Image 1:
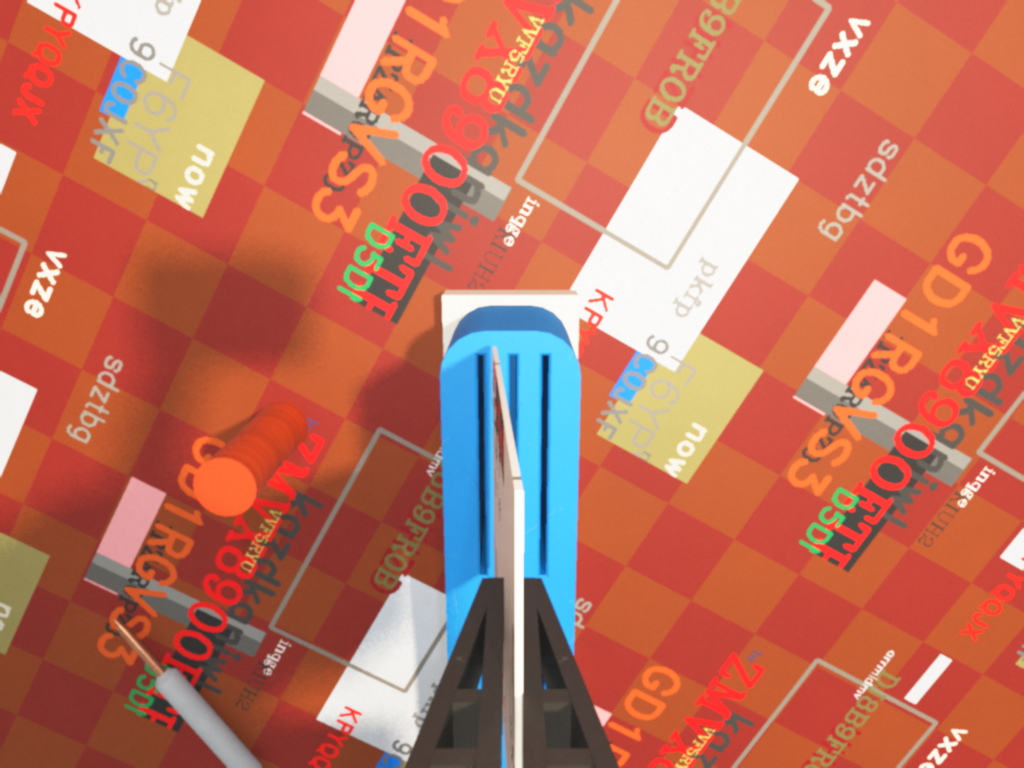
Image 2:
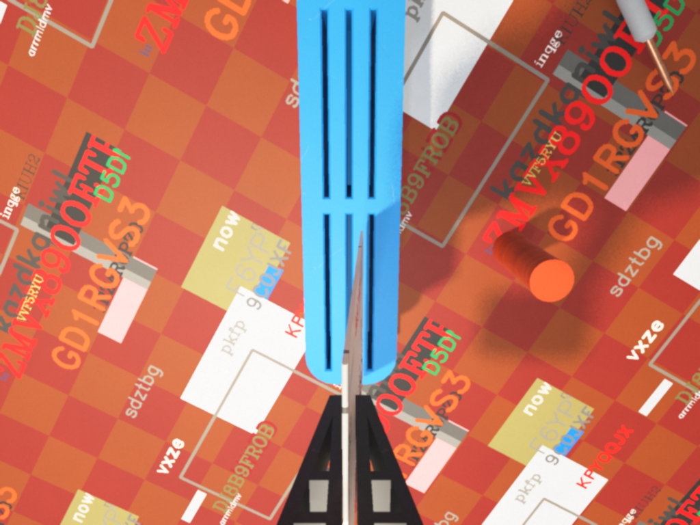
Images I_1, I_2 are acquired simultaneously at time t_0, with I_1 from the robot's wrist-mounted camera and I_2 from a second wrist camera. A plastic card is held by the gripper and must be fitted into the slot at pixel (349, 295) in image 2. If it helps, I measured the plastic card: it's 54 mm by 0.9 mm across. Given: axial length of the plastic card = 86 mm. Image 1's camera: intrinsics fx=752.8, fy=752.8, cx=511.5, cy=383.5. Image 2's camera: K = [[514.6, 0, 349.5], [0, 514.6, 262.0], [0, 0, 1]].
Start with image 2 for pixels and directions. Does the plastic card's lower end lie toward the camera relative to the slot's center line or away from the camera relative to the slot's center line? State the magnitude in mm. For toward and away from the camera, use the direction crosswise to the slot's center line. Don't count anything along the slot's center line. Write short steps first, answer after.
Image 2: tip at [361, 311], slot at [349, 295]
Image 1: tip at [495, 465], slot at [513, 470]
Let g be the gap along the axis, d the offset away from image 2's camera, and s the offset to the right in image 2
s ≈ 3.9 mm
In image 2 it looks 5.0 mm out along the axis: 0.32 g + 0.95 d - 0.03 s = 5.0
In image 1 it looks -1.2 mm out along the axis: 0.37 g - 0.93 d + 0.02 s = -1.2
Solving: g = 5.5 mm, d = 3.5 mm
=> Away, 3.5 mm
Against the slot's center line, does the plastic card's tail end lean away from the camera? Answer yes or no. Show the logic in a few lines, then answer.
If it were straight, the plastic card would be seen about 20° from end-on
It's seen about 23° from end-on
Its tail end leans 23 - 20 = 3° away from the camera, so its tip points toward the camera
=> Yes
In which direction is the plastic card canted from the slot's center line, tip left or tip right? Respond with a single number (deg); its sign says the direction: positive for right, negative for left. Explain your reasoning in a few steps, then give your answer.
Tip at [361, 311]
50 mm back along its center line: [354, 393]
If it were straight, that would be at [366, 386]
The difference has a component of 11.6 px left
At about 4.29 px/mm, that's 11.6 / 4.29 = 2.7 mm
Its tail end leans asin(2.7 / 50) = 3° that way, so its tip points right
=> +3
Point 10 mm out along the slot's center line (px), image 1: [513, 487]
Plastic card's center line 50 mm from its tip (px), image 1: [504, 568]
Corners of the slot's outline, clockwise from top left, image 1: [509, 358], [516, 358], [516, 573], [509, 573]
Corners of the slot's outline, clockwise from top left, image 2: [346, 216], [351, 216], [351, 368], [346, 368]
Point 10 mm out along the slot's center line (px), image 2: [349, 305]
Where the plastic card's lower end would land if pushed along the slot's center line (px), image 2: [361, 305]
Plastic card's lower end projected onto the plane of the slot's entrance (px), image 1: [495, 456]
